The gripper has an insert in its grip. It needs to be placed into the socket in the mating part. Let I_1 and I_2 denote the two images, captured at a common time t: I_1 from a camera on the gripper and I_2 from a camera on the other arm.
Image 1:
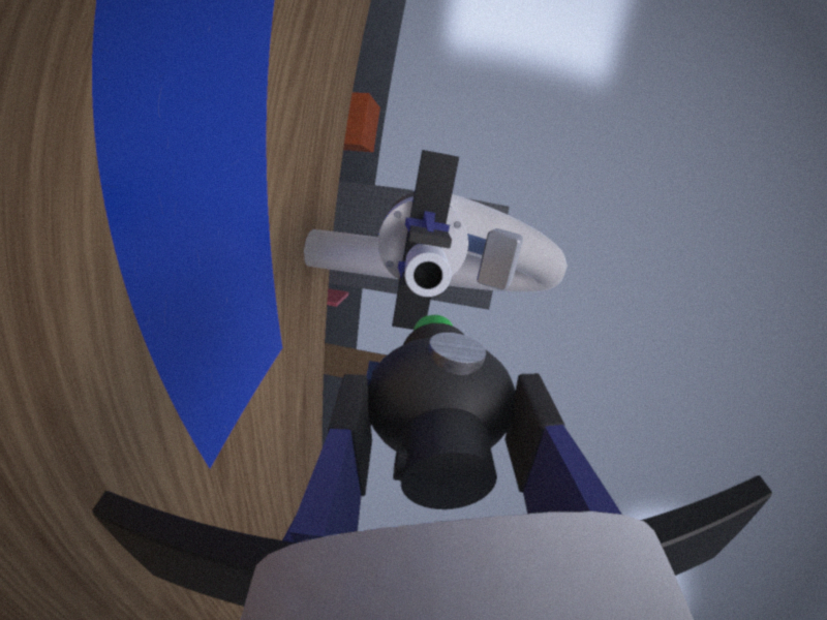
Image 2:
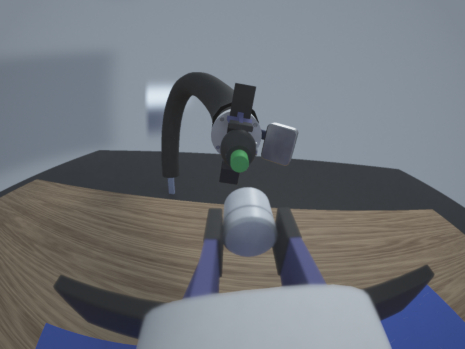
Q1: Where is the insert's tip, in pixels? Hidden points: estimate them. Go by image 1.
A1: (433, 332)
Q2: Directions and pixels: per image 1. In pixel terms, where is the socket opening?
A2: (428, 275)
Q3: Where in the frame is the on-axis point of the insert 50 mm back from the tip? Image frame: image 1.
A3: (444, 438)
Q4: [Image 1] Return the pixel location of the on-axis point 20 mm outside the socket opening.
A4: (429, 290)
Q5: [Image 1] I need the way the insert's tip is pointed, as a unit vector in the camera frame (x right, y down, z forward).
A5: [0.00, -0.41, 0.91]
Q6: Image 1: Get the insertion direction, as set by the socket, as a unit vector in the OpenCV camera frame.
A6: [0.00, -0.41, 0.91]
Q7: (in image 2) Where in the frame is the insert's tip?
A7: (239, 164)
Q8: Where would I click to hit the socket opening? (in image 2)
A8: (246, 206)
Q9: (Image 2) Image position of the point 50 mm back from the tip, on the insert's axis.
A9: (238, 145)
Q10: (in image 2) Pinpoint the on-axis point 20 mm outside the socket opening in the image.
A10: (244, 187)
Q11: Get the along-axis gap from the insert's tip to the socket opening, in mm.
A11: 56 mm
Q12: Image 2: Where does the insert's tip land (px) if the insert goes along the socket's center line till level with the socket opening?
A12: (243, 206)
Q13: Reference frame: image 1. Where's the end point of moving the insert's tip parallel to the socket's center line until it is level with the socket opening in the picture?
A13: (427, 278)
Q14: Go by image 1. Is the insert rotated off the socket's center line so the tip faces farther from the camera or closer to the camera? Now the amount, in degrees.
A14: 0 deg
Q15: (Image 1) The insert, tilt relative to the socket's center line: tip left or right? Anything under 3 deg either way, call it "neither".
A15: neither
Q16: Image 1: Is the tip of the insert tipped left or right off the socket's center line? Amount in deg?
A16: 0 deg
